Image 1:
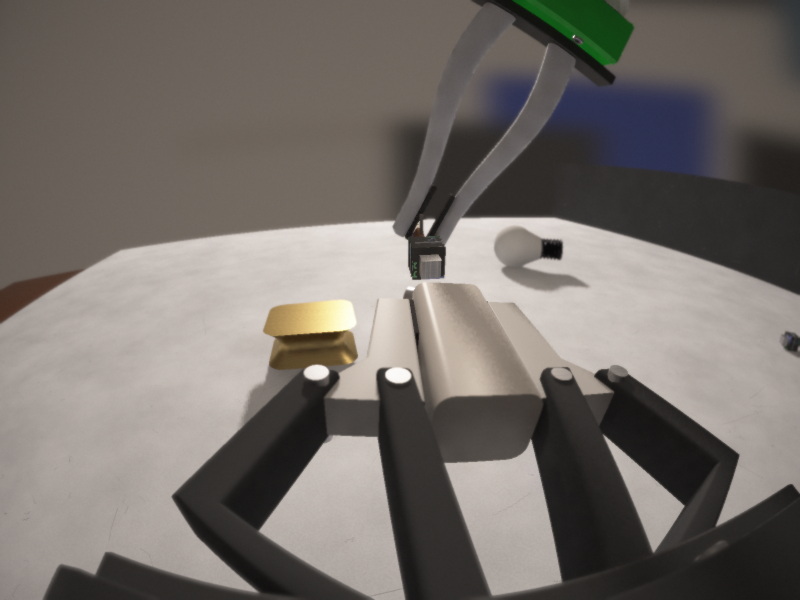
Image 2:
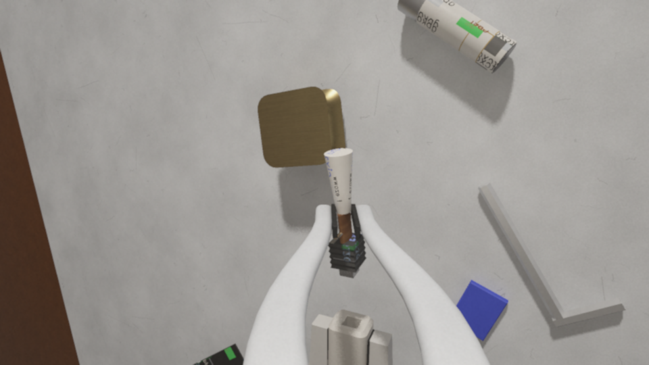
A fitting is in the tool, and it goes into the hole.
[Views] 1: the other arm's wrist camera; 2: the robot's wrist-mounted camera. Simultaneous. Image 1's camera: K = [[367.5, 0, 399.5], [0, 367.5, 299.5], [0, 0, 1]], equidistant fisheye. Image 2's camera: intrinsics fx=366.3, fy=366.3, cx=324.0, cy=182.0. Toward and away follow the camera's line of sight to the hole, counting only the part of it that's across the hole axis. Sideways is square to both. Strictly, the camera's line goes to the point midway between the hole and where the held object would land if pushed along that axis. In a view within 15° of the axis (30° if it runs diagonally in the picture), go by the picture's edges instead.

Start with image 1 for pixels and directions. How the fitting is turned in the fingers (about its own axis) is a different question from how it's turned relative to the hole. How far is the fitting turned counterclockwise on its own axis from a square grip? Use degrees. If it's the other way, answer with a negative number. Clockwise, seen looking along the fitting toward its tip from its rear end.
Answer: -28
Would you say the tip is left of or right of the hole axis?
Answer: left
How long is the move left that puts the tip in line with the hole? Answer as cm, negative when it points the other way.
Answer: -0.10
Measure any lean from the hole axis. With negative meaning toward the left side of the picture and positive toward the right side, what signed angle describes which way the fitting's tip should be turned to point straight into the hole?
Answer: -2°
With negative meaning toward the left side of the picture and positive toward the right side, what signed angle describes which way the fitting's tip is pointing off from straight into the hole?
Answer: +2°
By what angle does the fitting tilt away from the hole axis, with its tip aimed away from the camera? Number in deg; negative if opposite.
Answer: 6
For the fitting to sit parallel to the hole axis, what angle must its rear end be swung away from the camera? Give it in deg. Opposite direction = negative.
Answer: 6
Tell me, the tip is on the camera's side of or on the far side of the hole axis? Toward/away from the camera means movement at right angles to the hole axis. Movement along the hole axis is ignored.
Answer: camera's side
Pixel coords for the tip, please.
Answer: (431, 270)
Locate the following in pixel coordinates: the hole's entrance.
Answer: (447, 304)
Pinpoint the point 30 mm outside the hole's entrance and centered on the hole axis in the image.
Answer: (434, 270)
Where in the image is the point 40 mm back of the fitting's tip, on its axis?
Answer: (415, 233)
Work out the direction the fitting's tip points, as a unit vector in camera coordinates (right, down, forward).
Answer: [0.11, 0.50, -0.86]
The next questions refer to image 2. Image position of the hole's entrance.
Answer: (351, 321)
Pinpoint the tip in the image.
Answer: (349, 273)
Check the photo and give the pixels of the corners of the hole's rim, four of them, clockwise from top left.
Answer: (347, 315), (361, 319), (356, 328), (341, 324)
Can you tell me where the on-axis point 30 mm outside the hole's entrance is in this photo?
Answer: (353, 269)
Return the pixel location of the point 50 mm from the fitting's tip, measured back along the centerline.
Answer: (340, 177)
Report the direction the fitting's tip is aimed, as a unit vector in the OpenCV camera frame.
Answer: [0.10, 0.94, 0.32]
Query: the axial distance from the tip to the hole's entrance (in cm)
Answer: 2.81 cm
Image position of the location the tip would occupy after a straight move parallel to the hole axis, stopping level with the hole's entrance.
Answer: (348, 322)
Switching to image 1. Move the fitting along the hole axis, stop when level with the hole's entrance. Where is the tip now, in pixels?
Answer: (442, 301)
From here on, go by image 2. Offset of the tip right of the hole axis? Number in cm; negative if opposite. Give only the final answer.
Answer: -0.17
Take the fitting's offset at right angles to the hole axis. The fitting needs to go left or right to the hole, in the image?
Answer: Right
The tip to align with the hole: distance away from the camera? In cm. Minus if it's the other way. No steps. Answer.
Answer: 0.03
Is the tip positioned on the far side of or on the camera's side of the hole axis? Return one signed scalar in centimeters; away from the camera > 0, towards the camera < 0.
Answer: -0.03
